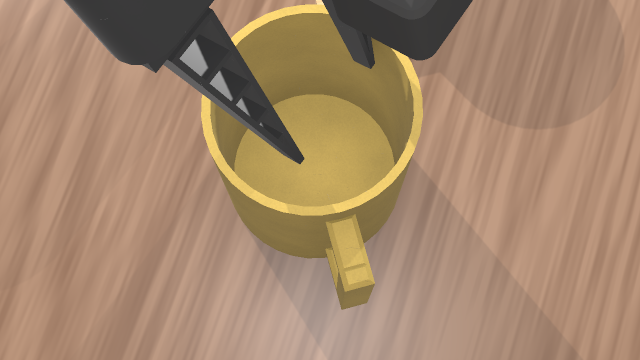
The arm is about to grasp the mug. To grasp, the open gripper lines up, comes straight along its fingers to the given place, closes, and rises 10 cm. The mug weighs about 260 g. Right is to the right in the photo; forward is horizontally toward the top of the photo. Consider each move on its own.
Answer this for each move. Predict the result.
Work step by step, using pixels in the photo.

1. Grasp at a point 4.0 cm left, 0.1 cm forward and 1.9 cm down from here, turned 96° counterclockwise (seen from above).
Open fingertips: (189, 96) and (282, 147)
Their height above the table: 6.6 cm
Way in: clear.
The fingers overlap it by 3.8 cm from their tips.
Width at the pads: 1.7 cm
Once gripped, the pads press on it about 10° from head-on.
Weight: about 260 g
Center of mass: (317, 160)
The pads can hold that.
Answer: It's held firmly, and lifts cleanly.

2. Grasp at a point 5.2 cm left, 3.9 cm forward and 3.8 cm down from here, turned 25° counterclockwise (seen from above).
Open fingertips: (203, 100) and (225, 7)
Their height above the table: 4.7 cm
Way in: clear.
Between the pads: nothing. They close 0.9 cm to the side of it.
Answer: The fingers miss it, and close on air.
